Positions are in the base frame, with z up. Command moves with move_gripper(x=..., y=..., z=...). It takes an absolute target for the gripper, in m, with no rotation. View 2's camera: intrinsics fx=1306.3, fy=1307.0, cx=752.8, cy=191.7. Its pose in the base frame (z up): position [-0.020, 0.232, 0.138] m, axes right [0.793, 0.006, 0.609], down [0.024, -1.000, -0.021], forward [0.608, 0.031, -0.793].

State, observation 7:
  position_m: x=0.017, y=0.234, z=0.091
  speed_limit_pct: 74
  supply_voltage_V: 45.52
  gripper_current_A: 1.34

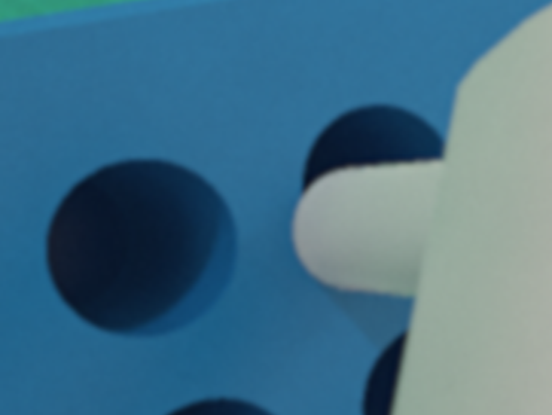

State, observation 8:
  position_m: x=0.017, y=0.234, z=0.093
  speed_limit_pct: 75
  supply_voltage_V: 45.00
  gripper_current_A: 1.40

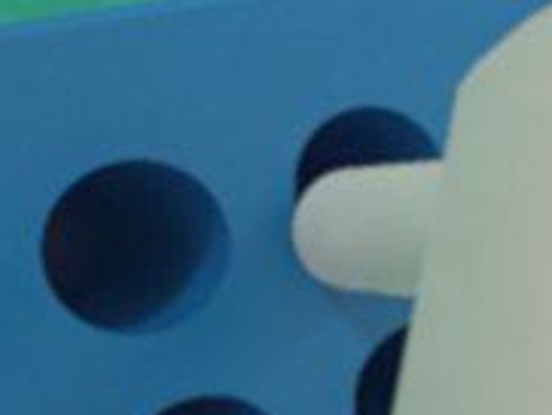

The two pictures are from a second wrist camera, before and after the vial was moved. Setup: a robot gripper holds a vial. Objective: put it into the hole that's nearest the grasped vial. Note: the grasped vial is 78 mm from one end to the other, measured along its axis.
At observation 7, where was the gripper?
x=0.017, y=0.234, z=0.091
